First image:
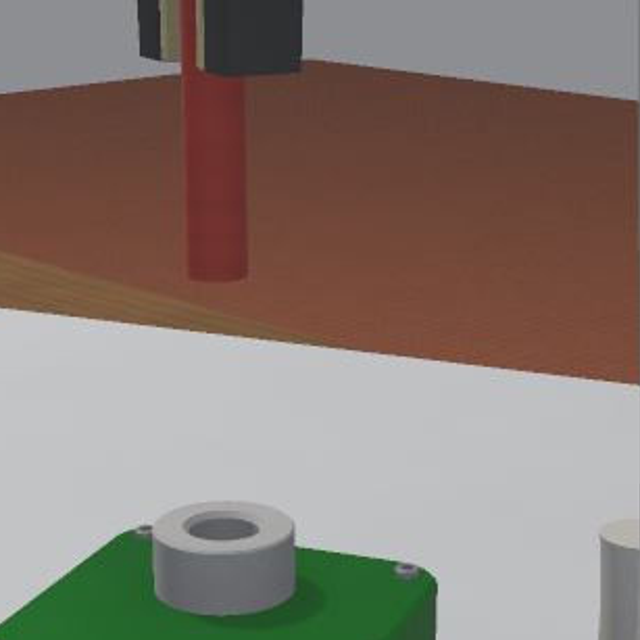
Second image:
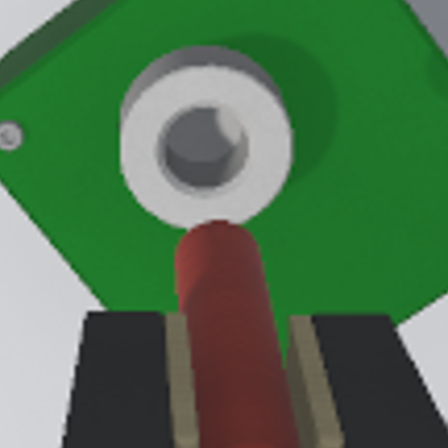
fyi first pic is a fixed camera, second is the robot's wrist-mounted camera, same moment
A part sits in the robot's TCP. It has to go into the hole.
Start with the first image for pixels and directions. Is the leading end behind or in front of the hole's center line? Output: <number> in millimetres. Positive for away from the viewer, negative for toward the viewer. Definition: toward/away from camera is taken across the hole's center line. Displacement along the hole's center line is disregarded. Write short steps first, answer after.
The first image: leading end at [217, 275], hole at [223, 525]
The second image: leading end at [217, 260], hole at [206, 150]
Let g be the gap along the axis, d the offset away from the first image's camera, and s the offset to the right in the first image
s ≈ -0.3 mm
In the first image it looks 37.3 mm out along the axis: 0.93 g + 0.37 d = 37.3
In the second image it looks -0.8 mm across the axis (right is positive): -0.78 d + 0.62 s = -0.8
Solving: g = 39.8 mm, d = 0.8 mm
Answer: 0.8
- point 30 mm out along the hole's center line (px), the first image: [220, 340]
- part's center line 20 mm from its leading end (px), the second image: [228, 333]
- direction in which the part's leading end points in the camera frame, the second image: [0.04, -0.36, 0.93]
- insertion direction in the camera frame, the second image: [0.04, -0.36, 0.93]
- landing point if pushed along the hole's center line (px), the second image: [200, 149]
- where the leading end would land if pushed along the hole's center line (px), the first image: [222, 523]
